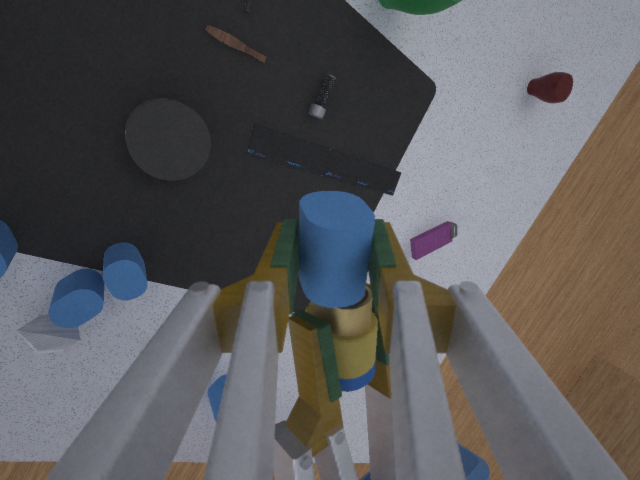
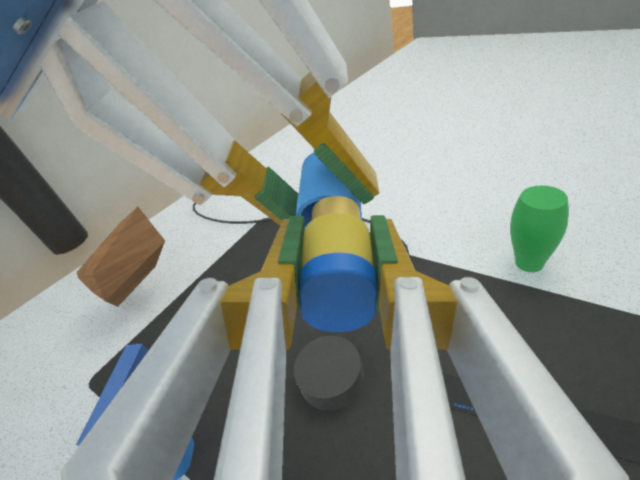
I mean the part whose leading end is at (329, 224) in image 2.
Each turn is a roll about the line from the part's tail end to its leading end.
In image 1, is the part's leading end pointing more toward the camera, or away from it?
away
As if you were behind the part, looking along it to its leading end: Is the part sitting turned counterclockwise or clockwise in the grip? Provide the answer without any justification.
counterclockwise
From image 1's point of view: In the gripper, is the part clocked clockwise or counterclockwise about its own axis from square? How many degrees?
counterclockwise, 16.0°
